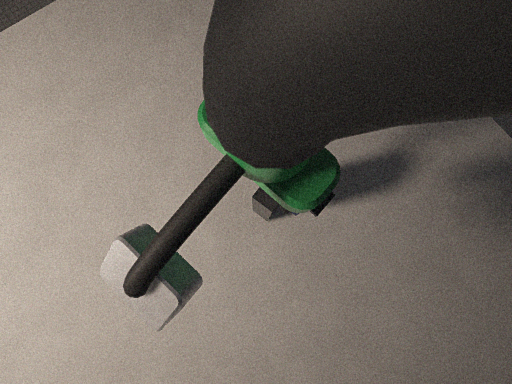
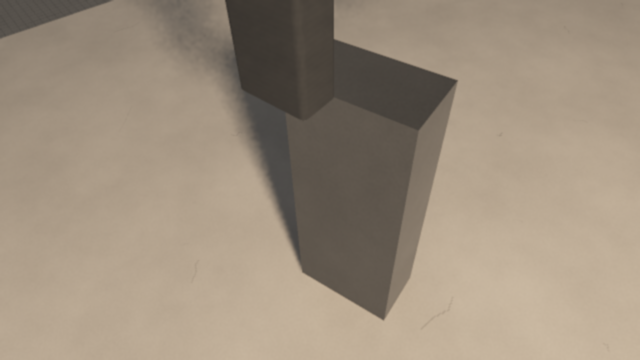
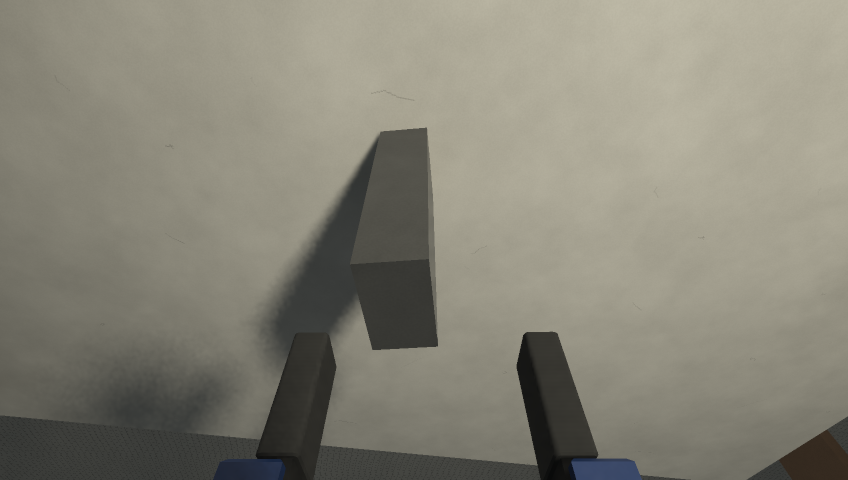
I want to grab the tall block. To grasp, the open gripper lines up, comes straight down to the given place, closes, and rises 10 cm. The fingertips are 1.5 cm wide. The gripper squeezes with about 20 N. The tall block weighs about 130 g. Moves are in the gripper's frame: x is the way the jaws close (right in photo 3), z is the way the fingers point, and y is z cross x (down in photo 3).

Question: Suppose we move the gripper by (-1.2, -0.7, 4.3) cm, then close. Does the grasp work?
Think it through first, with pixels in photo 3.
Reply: Open fingertips: (320, 247) and (469, 246)
Their height above the table: 9.8 cm
Way in: clear.
The fingers overlap it by 1.8 cm from their tips.
Width at the pads: 2.7 cm
Once gripped, the pads press on it head-on.
Weight: about 130 g
Center of mass: (404, 220), 1.6 cm horizontally from the middle of where it's gripped
The pads can hold that.
Answer: Yes.

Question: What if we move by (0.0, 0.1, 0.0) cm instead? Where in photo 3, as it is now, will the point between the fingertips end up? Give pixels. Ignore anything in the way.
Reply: (426, 352)

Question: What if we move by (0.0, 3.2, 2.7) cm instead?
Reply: (426, 345)

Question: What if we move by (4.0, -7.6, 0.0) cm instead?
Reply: (633, 97)

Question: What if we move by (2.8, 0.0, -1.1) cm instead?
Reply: (524, 382)

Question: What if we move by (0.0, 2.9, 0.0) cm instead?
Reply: (426, 402)

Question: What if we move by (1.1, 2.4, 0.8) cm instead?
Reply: (457, 374)

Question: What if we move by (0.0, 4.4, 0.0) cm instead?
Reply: (426, 424)

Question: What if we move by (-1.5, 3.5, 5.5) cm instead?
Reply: (394, 300)
